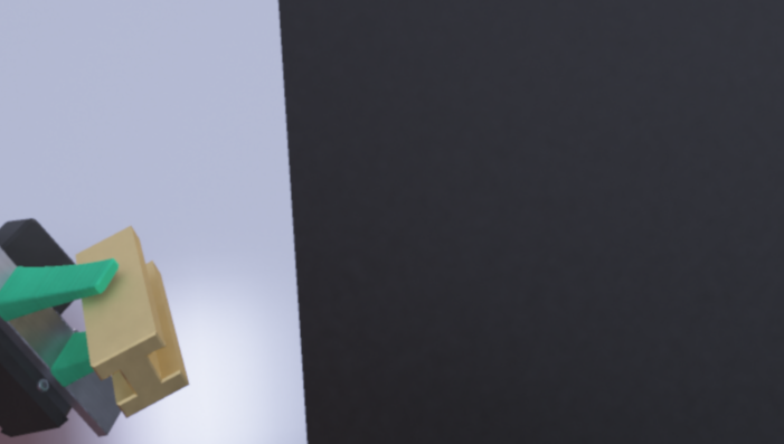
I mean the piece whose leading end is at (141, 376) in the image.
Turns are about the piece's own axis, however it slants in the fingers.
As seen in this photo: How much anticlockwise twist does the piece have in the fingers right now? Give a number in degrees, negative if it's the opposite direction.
-6.4

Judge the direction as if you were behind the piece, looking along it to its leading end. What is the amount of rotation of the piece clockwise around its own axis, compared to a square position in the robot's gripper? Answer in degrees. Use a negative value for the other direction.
-6.4
